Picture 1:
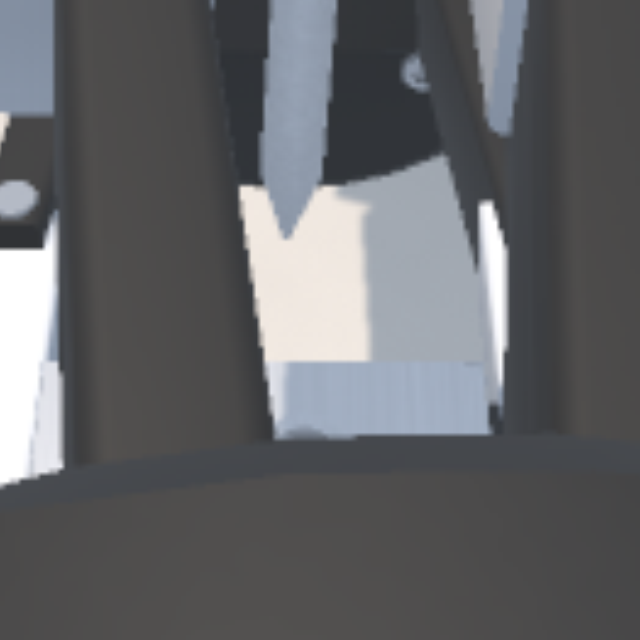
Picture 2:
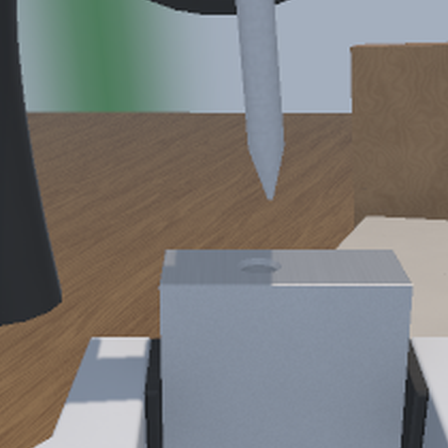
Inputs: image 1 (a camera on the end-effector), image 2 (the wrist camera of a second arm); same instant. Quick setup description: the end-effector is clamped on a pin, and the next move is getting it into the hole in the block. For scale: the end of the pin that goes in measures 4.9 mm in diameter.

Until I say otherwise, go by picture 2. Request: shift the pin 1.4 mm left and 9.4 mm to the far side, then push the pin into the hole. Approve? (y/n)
No. Tilt the pin's rear end 5° right, pivoting on its tip. Then make that move, and push it straight in.
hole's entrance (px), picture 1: [303, 451]
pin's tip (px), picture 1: [286, 235]
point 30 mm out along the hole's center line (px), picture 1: [288, 177]
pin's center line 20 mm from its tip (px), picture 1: [300, 48]
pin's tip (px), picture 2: [270, 199]
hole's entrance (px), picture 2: [259, 265]
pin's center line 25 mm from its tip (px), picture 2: [255, 10]
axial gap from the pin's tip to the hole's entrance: 13.0 mm
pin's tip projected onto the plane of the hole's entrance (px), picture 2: [268, 288]
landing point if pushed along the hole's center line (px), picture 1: [292, 346]
